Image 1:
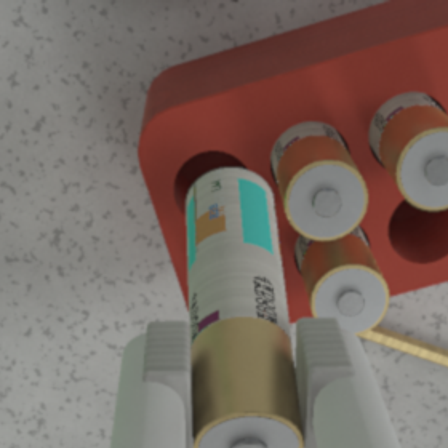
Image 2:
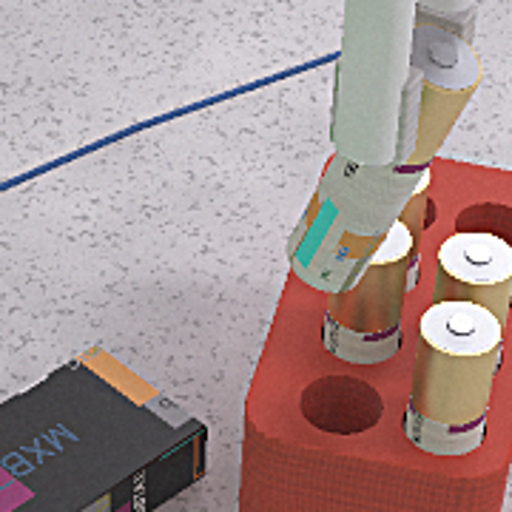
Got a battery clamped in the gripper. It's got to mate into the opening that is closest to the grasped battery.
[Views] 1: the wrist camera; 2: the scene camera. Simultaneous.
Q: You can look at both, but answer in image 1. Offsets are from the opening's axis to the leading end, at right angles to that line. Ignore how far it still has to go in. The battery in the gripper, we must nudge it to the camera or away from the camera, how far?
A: Away from the camera, 9 mm.

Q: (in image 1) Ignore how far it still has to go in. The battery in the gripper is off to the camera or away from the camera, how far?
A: To the camera, 9 mm.

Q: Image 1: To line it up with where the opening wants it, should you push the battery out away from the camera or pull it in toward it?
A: Push out

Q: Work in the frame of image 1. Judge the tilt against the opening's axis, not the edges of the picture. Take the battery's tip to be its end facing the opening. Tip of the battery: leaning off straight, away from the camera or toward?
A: Toward

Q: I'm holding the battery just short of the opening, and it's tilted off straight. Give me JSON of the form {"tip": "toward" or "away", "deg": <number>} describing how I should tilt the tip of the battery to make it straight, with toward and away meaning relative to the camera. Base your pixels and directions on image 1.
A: {"tip": "away", "deg": 19}

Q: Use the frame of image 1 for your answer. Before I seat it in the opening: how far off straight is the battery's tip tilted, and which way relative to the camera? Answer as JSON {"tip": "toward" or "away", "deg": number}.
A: {"tip": "toward", "deg": 19}

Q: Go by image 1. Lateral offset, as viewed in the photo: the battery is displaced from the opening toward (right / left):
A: Right

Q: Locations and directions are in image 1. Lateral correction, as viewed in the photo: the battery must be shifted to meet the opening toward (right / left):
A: Left
